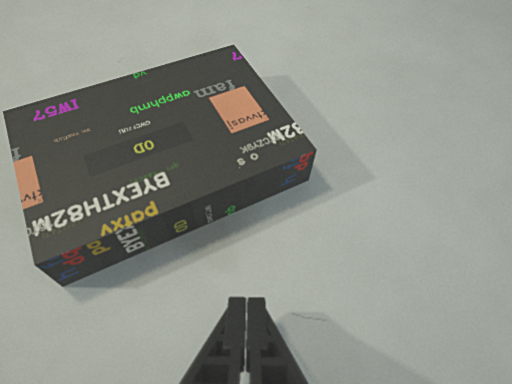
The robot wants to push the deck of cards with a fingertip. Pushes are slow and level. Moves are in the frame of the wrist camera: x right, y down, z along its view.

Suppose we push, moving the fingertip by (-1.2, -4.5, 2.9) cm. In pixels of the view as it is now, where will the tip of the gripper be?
(216, 162)

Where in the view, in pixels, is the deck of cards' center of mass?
(161, 147)

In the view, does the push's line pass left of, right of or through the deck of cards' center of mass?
Right of it

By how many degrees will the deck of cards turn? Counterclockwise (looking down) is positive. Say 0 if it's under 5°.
14
